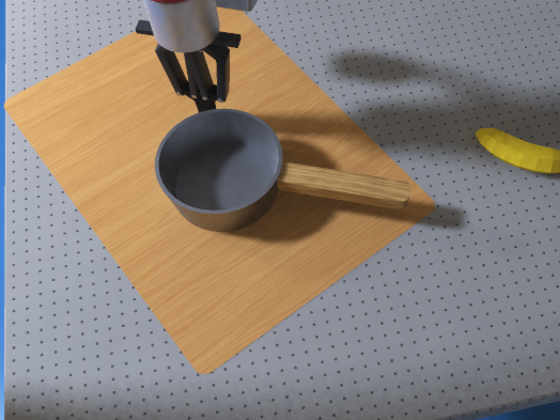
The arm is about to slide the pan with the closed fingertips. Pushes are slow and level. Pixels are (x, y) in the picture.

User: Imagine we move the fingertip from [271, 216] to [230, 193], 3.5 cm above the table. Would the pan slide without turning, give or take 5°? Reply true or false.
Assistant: false
